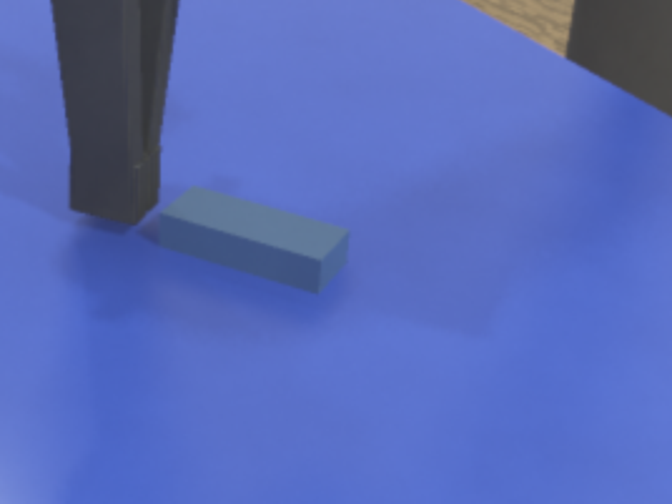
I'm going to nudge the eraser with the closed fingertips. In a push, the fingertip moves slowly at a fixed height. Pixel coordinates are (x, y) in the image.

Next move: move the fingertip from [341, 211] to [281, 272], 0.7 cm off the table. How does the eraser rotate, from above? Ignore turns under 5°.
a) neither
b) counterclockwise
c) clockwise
c
